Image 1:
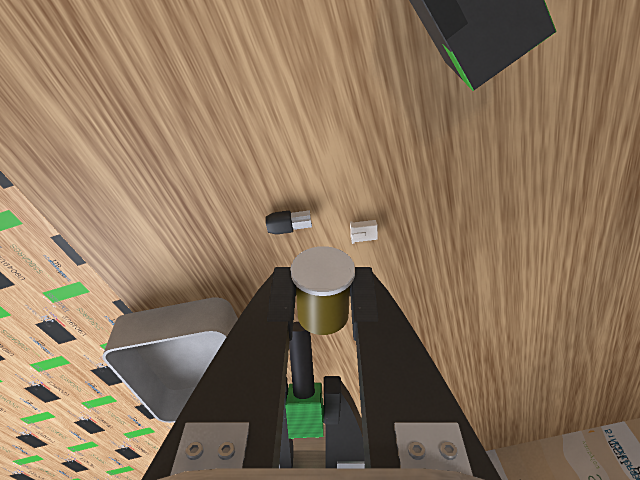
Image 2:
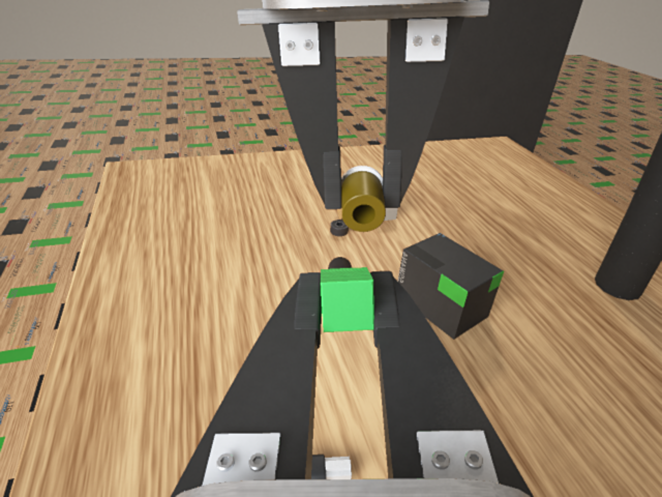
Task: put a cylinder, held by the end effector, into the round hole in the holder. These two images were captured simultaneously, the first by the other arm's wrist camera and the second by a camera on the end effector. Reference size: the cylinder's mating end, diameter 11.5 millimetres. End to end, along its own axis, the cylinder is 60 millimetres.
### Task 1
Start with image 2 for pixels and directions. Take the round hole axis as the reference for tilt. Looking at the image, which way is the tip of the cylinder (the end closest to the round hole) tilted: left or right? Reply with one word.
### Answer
left

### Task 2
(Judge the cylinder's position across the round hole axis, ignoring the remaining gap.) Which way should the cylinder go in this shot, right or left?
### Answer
It should go right.

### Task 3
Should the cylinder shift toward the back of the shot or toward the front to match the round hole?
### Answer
Toward the front

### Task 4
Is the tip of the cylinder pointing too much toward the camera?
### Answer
No

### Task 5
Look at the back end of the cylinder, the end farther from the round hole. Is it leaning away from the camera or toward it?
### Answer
Toward it

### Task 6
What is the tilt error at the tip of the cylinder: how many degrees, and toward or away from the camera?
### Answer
26° away from the camera
